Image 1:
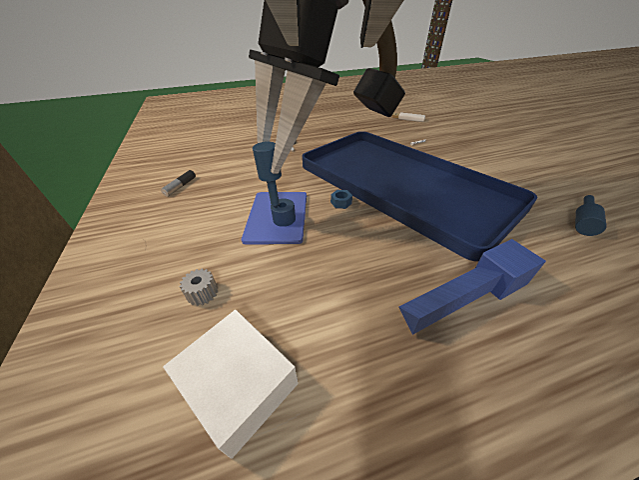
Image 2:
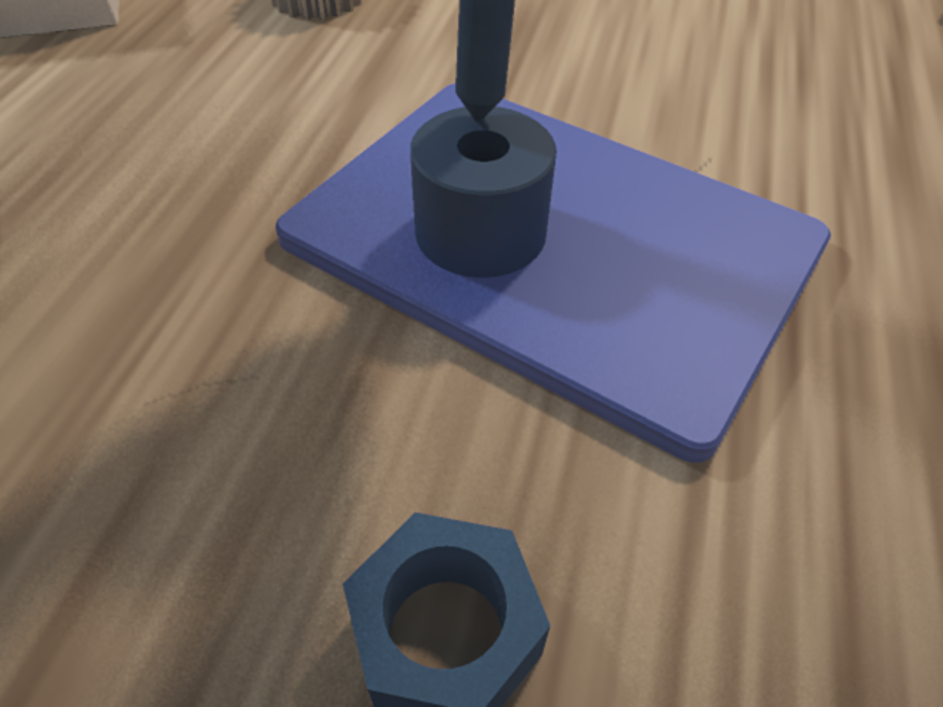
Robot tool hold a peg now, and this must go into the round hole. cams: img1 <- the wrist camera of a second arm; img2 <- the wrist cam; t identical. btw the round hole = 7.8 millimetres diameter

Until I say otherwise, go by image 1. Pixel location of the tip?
[275, 207]

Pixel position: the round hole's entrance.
[282, 205]

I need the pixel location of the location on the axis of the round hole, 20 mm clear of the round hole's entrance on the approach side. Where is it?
[279, 185]

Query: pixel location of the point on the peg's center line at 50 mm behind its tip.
[266, 153]

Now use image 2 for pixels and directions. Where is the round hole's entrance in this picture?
[483, 145]

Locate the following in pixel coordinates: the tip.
[478, 117]

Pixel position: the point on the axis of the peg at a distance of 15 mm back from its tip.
[485, 21]

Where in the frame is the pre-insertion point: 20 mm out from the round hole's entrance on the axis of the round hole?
[487, 11]

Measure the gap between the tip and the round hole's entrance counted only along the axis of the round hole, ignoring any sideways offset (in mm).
0.2 mm

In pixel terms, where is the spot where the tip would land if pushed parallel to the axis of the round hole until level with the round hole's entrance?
[478, 118]

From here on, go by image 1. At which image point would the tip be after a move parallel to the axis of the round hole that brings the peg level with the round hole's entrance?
[275, 207]

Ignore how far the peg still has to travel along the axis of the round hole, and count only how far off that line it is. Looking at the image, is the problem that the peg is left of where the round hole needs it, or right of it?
It's left of it.

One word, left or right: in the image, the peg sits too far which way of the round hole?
left

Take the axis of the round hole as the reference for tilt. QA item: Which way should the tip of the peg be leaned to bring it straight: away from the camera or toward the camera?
The tip should be leaned 2.4° away from the camera.

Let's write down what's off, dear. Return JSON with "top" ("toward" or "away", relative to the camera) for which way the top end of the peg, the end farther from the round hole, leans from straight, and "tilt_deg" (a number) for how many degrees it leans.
{"top": "away", "tilt_deg": 2.4}

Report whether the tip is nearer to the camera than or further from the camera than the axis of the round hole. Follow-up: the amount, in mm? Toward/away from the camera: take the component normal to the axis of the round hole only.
Nearer, 3.2 mm

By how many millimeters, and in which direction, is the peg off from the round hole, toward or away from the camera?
3.2 mm toward the camera

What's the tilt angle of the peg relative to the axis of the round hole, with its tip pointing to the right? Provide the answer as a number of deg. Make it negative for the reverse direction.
1.0

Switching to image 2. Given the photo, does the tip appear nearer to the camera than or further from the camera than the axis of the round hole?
Further

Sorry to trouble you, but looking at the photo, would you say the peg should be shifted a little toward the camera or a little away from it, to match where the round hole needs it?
toward

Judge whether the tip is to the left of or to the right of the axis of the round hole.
Left

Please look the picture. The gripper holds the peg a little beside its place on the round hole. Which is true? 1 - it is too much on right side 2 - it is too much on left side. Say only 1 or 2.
2
